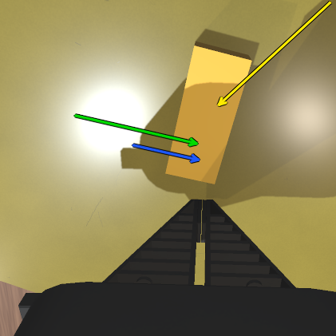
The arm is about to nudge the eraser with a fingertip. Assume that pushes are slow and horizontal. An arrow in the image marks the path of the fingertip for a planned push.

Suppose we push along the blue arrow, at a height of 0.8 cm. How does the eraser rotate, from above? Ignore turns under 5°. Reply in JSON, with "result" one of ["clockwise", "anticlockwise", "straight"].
{"result": "anticlockwise"}
